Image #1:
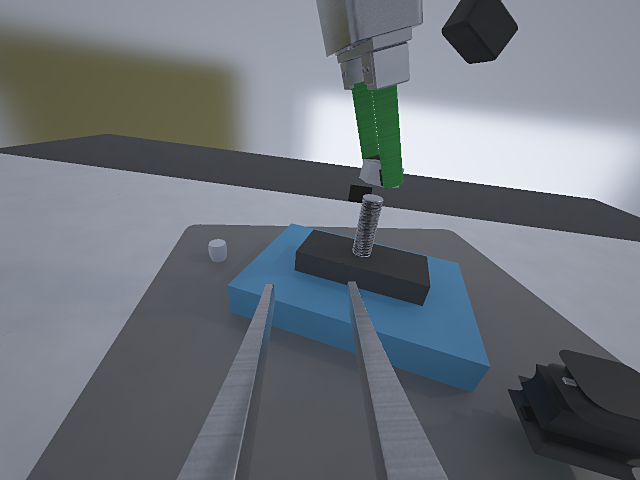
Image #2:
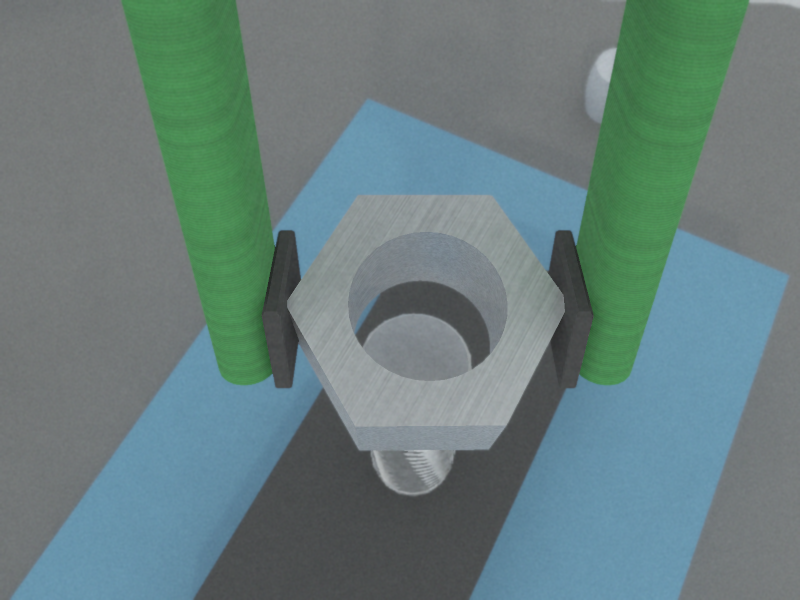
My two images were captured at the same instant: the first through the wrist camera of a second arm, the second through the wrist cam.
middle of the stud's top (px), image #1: (373, 197)
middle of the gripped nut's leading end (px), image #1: (378, 182)
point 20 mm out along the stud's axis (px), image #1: (377, 176)
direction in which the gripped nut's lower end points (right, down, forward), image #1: [-0.19, 0.88, 0.44]
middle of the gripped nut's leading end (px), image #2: (421, 343)
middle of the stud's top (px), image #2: (415, 363)
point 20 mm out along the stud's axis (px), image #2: (416, 313)
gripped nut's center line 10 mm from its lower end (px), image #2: (425, 321)
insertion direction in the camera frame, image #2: [0.00, 0.44, 0.90]
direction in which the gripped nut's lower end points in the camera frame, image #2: [-0.03, 0.37, 0.93]
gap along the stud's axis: 14 mm
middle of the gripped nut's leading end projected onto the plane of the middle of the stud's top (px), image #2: (420, 377)
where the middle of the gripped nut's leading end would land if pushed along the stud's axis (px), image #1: (375, 197)

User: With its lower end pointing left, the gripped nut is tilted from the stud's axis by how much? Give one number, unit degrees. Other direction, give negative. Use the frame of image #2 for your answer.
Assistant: +1.9

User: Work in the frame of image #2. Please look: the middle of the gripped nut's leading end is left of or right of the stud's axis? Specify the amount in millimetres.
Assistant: 1 mm right

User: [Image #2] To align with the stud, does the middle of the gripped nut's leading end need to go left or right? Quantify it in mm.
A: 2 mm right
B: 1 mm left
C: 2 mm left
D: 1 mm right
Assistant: B

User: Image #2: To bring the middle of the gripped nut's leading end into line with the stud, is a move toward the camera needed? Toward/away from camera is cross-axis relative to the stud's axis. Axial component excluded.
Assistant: no

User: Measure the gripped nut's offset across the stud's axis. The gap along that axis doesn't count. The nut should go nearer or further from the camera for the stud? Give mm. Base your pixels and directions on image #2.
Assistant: Further, 2 mm.

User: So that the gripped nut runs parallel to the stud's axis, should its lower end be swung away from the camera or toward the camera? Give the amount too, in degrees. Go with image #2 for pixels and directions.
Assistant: 4.7° toward

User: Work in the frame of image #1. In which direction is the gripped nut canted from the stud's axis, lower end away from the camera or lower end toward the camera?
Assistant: toward
